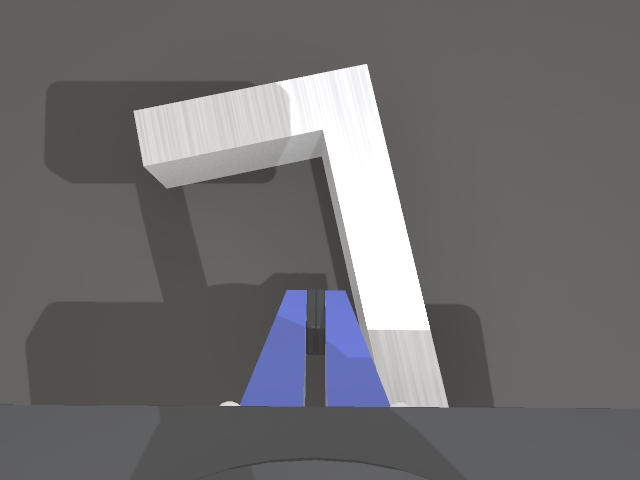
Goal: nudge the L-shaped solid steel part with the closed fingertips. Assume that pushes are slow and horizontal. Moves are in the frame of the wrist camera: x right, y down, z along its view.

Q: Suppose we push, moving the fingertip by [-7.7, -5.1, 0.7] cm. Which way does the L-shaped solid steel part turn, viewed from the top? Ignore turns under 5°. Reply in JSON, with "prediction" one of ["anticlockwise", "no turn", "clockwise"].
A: {"prediction": "no turn"}

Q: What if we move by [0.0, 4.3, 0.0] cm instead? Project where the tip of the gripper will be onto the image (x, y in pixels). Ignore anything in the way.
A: [315, 448]

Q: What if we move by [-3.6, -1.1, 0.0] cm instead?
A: [194, 263]

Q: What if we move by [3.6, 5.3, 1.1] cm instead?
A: [432, 468]

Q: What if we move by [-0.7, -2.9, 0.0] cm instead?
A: [293, 202]
